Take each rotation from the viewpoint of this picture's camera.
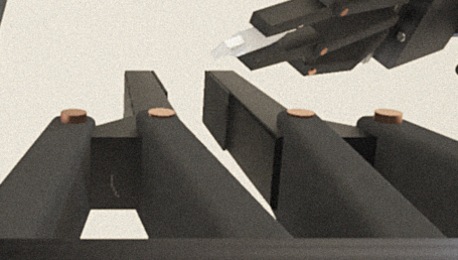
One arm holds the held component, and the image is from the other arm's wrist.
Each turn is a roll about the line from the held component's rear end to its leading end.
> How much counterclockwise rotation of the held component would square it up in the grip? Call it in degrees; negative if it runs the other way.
24
